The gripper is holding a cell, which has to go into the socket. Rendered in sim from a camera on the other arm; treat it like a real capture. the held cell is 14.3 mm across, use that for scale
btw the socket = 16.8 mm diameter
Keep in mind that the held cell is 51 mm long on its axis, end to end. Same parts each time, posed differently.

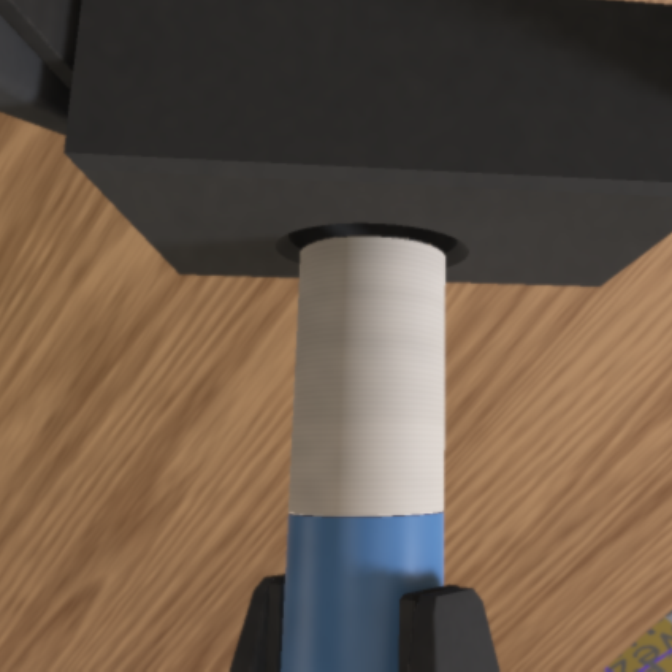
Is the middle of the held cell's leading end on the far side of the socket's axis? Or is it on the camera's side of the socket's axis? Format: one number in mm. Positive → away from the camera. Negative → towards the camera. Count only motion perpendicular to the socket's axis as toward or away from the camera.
0.0

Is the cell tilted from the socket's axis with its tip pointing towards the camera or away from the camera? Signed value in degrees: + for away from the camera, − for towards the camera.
0

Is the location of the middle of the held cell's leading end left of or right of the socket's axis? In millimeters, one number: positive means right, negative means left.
0.0
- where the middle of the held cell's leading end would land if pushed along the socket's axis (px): [373, 252]

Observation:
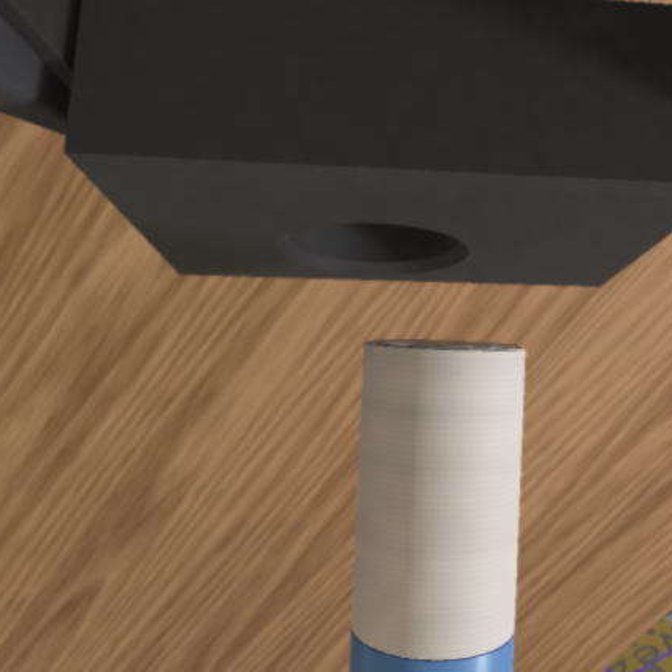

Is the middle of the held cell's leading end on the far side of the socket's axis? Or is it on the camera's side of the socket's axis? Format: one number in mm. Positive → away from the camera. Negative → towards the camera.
-7.0

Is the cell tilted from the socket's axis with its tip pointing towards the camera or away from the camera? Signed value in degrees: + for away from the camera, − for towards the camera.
-11

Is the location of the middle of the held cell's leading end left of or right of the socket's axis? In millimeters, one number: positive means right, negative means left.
6.8
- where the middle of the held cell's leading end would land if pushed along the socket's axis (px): [445, 233]

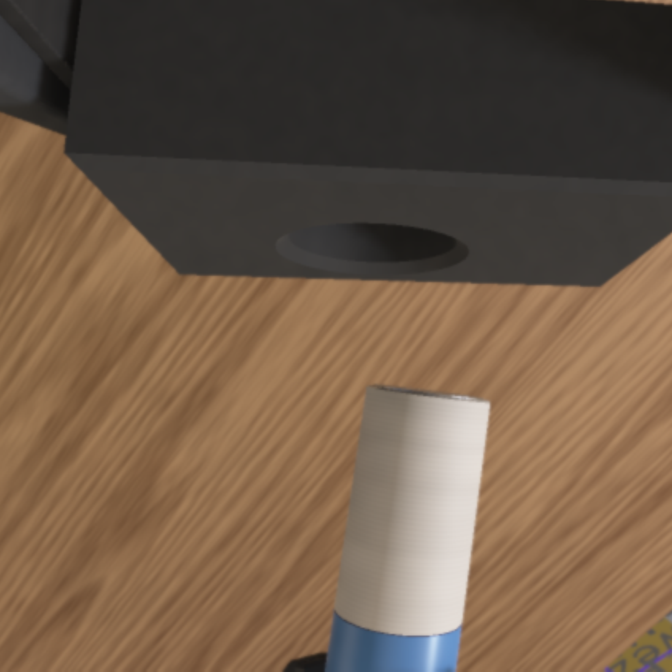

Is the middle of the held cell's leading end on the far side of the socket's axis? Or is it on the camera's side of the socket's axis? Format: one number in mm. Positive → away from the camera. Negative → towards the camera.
14.4

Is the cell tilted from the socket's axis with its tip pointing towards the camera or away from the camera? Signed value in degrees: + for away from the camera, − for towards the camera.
-7

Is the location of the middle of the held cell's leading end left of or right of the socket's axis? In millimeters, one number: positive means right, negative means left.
6.1
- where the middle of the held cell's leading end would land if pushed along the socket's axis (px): [429, 285]
